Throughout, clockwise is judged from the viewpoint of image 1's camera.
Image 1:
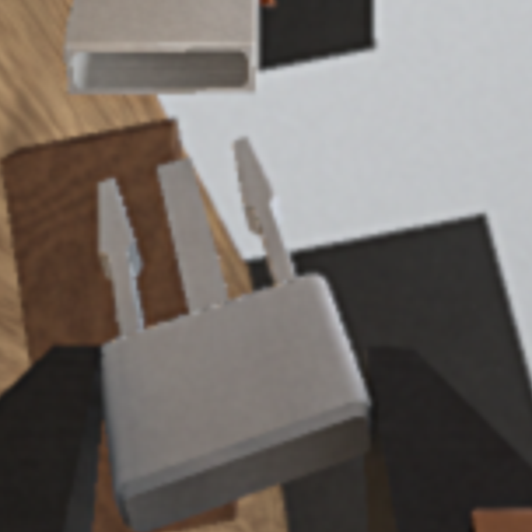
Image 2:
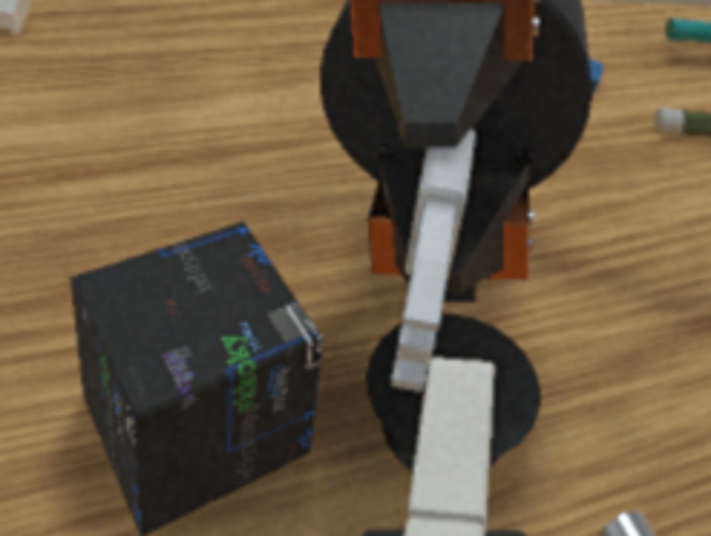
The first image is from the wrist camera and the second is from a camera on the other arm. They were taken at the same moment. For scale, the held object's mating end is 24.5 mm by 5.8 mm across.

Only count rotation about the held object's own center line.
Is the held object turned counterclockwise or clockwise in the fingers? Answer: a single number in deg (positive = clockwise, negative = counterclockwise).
-11

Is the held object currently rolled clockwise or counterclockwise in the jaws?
Counterclockwise
